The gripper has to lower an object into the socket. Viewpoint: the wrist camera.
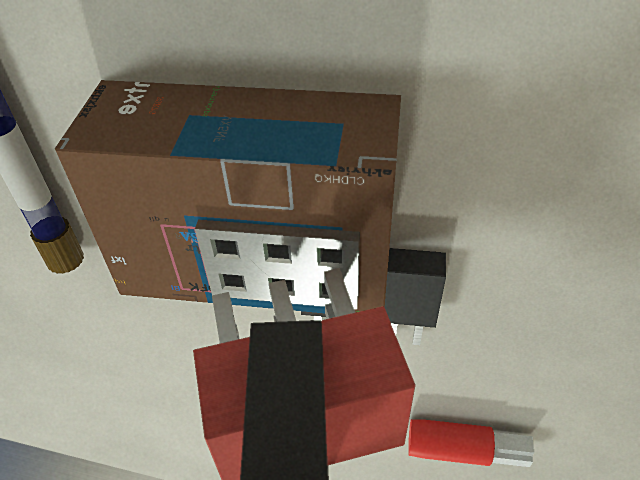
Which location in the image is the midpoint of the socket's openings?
(279, 270)
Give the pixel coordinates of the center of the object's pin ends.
(279, 303)
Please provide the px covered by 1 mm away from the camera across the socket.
2.7
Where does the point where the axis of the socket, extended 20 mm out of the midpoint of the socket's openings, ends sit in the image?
(262, 344)
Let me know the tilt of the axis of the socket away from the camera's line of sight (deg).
52°
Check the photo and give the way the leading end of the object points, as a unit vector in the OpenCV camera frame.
[-0.25, -0.72, 0.65]
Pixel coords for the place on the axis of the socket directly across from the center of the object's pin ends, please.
(272, 302)
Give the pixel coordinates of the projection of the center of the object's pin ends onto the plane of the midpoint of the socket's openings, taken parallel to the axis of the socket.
(286, 271)
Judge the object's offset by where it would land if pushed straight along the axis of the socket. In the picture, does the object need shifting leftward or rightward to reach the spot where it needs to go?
It needs shifting leftward.
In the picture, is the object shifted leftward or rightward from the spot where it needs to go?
It's shifted rightward.
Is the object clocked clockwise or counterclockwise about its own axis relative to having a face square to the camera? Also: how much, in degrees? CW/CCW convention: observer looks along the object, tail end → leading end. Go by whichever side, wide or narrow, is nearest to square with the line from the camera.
Clockwise, 4°
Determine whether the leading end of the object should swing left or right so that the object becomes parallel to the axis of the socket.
Right
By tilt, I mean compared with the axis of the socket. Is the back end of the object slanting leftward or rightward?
It slants rightward.
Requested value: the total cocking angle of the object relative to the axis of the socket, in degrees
22°
